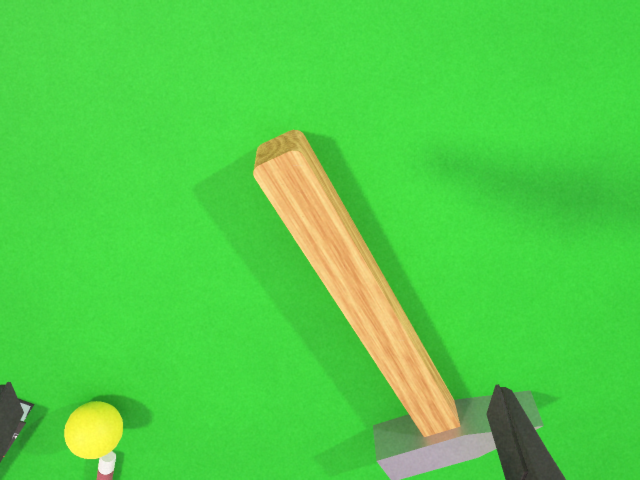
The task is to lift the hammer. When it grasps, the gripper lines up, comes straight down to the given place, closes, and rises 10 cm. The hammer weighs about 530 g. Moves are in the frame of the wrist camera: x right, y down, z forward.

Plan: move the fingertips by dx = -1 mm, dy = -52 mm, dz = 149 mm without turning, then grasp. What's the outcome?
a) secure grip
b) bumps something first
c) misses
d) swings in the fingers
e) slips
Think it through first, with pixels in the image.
Open fingertips: [177, 203] and [397, 206]
Their height above the table: 8 mm
Way in: clear.
The fingers overlap it by 13 mm from their tips.
Width at the pads: 33 mm
Once gripped, the pads press on it about 30° from head-on.
Weight: about 530 g
Center of mass: [434, 422], 180 mm horizontally from the middle of where it's gripped
That's more twist than the pads can resist.
Answer: d
